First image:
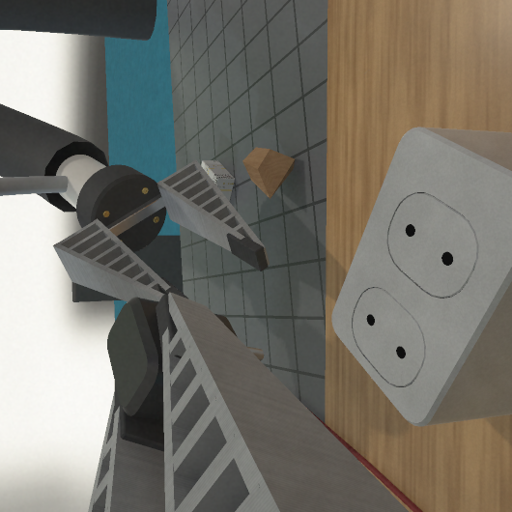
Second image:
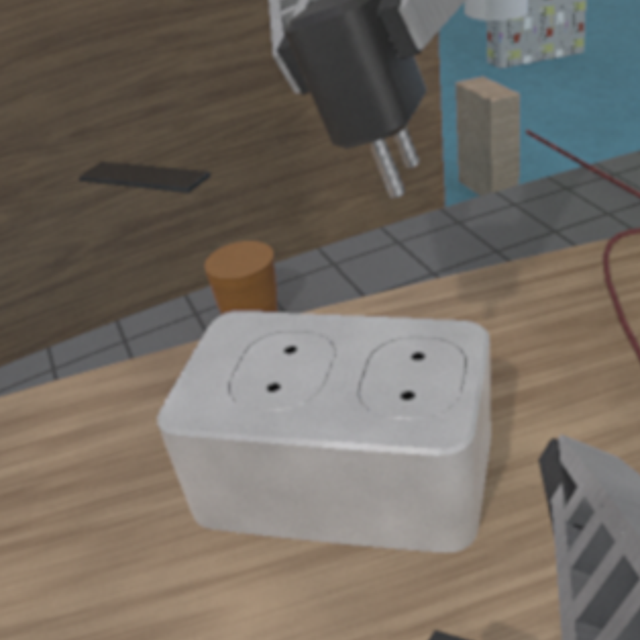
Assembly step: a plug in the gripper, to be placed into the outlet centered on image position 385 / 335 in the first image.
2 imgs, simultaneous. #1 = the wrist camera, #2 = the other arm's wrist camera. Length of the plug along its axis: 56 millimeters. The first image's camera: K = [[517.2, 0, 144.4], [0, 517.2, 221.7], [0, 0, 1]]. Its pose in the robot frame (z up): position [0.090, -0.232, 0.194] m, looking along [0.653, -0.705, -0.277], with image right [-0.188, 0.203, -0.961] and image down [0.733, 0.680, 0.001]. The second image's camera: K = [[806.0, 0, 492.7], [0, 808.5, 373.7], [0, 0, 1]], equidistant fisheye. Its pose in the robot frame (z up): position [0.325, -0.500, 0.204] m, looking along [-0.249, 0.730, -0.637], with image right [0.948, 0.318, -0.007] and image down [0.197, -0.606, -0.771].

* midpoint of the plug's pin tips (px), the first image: [272, 376]
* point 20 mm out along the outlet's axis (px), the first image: [342, 338]
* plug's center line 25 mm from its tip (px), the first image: [211, 366]
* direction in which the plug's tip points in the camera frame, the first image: [0.88, 0.25, 0.41]
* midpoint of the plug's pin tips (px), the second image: [405, 179]
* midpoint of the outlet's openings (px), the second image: [413, 375]
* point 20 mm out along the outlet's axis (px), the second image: [408, 323]
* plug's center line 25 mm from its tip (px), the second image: [374, 100]
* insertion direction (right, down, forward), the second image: [0.01, 0.77, 0.64]
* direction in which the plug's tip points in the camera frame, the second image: [0.29, 0.76, 0.58]
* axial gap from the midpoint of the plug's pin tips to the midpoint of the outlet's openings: 0.0587 m
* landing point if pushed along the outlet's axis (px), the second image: [417, 343]
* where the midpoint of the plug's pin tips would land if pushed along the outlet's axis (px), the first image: [414, 362]
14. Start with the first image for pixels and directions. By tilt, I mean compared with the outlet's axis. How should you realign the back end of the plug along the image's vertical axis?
Tilt it down
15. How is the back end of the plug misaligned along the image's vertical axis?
Tilted up
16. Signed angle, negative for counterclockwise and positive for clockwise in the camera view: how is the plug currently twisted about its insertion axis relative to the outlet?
2°
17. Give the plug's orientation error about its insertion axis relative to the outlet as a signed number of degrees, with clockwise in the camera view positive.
2°
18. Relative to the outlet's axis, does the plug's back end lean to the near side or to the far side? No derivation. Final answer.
near side
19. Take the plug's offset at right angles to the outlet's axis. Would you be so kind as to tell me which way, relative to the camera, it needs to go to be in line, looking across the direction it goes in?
Away from the camera
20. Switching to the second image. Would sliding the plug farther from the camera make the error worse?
Yes
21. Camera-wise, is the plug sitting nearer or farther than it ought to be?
farther
